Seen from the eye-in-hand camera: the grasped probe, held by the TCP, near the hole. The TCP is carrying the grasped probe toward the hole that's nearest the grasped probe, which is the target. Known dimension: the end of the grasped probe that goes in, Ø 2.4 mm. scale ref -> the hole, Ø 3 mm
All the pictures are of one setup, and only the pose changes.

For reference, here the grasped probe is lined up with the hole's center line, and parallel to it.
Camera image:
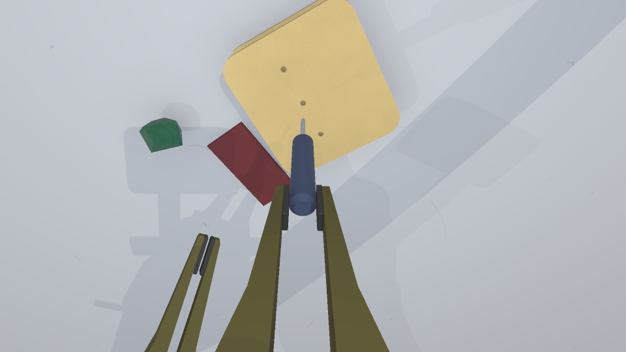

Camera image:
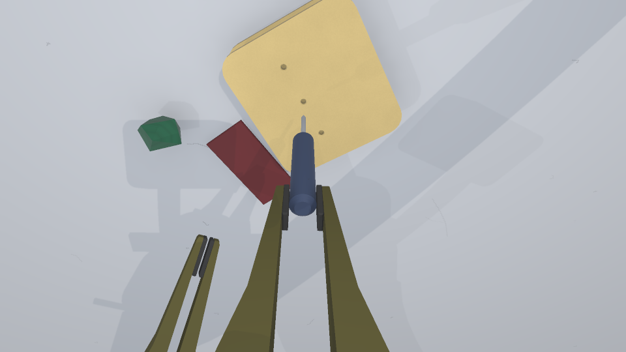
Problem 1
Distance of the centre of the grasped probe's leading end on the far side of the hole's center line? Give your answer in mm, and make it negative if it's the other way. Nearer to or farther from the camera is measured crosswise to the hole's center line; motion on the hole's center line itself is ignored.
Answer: 0.0
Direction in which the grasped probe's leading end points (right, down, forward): [-0.02, -0.53, 0.85]

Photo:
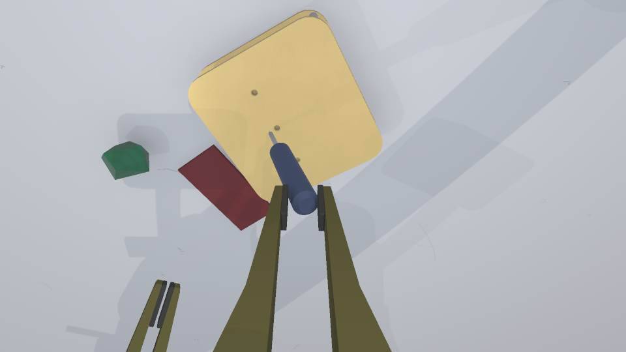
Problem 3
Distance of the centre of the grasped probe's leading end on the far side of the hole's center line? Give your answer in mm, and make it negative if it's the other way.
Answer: 1.9
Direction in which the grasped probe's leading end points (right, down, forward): [-0.26, -0.42, 0.87]
